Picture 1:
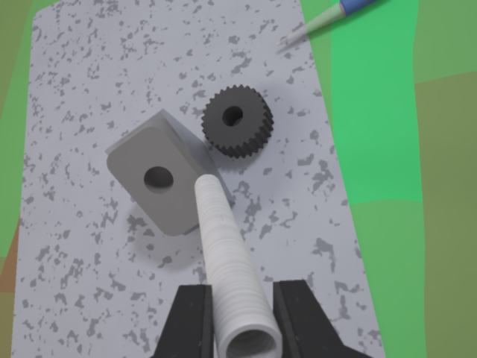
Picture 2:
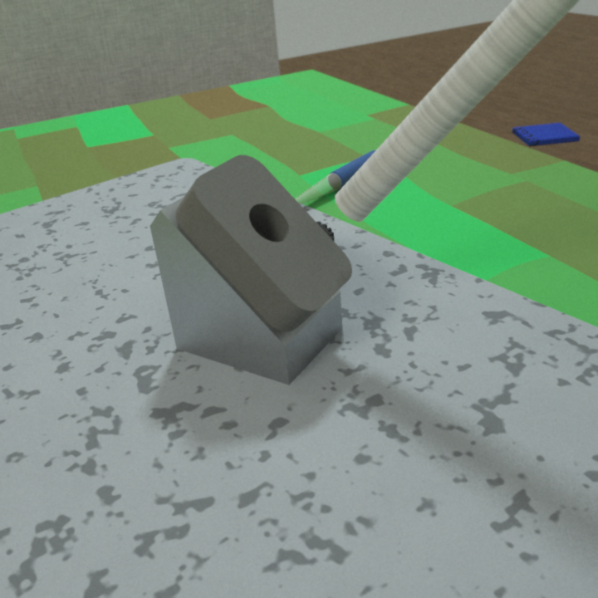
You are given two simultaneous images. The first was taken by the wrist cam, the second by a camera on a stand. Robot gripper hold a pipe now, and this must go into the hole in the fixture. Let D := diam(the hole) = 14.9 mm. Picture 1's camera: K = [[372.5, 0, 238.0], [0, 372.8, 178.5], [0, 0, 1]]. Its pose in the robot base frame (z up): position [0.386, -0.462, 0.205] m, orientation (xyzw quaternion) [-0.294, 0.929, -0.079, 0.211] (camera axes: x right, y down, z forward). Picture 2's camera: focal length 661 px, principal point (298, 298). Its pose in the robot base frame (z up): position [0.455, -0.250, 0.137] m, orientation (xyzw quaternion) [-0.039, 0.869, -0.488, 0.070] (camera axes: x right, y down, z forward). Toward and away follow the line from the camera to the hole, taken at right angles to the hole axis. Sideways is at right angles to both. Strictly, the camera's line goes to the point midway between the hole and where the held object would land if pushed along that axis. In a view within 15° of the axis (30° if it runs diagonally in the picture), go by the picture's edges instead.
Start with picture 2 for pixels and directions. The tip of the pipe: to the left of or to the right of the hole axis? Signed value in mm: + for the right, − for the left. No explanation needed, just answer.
15.8

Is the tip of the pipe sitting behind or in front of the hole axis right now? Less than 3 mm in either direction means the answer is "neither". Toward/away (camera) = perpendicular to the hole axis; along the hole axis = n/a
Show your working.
Picture 2: tip at (350, 206), hole at (269, 222)
Picture 1: tip at (207, 187), hole at (158, 180)
Let g be the gap along the axis, d the offset away from picture 2's camera, and s the offset to the right in picture 2
s ≈ 15.8 mm
In picture 2 it looks 21.7 mm out along the axis: 0.74 g + 0.67 d - 0.03 s = 21.7
In picture 1 it looks -5.9 mm out along the axis: 0.38 g - 0.84 d + 0.38 s = -5.9
Solving: g = 12.2 mm, d = 19.7 mm
Final answer: Behind

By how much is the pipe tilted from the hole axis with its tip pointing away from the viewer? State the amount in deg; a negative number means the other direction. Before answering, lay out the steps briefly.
If it were straight, the pipe would be seen about 54° from end-on
It's seen about 62° from end-on
Its rear end leans 62 - 54 = 8° away from the viewer, so its tip points toward the viewer
Final answer: -8
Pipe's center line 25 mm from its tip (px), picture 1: (212, 203)
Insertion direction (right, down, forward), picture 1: [-0.05, -0.35, 0.94]
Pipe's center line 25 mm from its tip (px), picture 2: (399, 155)
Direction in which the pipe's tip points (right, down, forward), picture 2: [-0.57, 0.56, 0.60]
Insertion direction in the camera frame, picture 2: [-0.52, 0.48, 0.71]
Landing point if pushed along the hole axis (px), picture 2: (329, 227)
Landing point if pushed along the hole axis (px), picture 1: (208, 178)

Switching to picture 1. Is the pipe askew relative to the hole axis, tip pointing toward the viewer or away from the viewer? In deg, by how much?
Away, 7°

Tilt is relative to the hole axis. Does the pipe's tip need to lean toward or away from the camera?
It needs to lean toward the camera.
